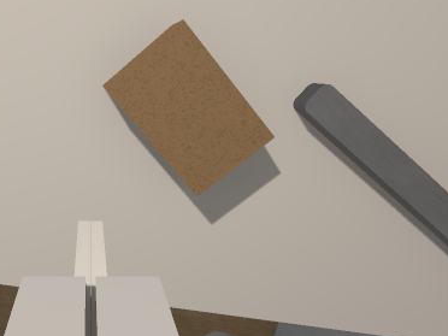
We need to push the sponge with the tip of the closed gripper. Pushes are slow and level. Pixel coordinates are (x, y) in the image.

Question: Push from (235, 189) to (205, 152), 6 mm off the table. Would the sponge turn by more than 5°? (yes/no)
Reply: no
